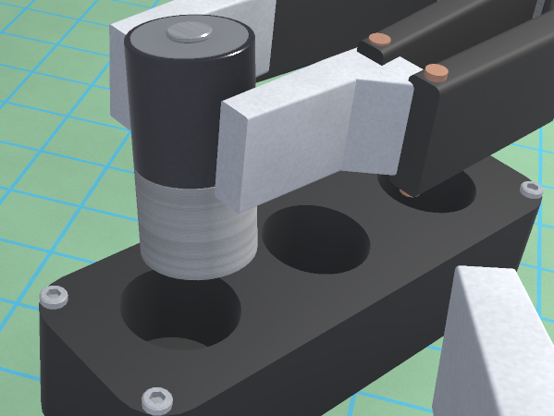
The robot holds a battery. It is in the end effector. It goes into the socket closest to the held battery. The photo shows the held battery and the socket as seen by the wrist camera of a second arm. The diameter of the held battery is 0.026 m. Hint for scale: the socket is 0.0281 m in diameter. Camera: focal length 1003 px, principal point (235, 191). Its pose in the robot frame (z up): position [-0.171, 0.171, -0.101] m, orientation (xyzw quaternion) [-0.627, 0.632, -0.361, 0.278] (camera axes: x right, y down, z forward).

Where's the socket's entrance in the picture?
(180, 306)

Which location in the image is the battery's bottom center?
(199, 248)

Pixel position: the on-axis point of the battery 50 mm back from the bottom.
(189, 35)

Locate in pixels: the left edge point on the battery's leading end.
(140, 248)

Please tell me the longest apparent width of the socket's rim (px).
122 px

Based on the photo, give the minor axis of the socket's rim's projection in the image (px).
83 px

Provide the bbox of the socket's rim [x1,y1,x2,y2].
[119, 266, 241, 350]

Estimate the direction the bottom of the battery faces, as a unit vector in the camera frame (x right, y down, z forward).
[0.02, 0.87, 0.49]

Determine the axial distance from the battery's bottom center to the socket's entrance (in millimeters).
16 mm

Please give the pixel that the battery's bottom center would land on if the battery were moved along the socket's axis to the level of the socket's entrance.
(193, 302)

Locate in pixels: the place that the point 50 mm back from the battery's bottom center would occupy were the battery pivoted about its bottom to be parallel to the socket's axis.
(219, 48)

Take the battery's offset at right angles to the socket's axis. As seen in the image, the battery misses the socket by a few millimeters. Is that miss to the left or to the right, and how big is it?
To the right, 3 mm

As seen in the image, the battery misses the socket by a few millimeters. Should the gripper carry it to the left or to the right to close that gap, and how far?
To the left, 3 mm

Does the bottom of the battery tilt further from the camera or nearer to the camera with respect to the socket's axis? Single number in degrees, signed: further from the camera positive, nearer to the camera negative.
-6

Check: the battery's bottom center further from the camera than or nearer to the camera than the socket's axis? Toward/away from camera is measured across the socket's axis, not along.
Further

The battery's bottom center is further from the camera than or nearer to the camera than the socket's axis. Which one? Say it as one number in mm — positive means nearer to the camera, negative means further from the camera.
-2

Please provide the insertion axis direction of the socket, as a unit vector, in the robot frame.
[0.00, 0.00, -1.00]

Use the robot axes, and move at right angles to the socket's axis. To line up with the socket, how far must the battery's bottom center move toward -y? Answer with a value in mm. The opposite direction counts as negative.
-3

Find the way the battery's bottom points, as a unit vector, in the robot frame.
[-0.12, -0.11, -0.99]

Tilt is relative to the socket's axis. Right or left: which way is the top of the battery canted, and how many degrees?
Left, 7 degrees

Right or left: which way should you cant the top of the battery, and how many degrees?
Right, 7 degrees

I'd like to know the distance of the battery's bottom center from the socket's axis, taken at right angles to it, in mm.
3 mm
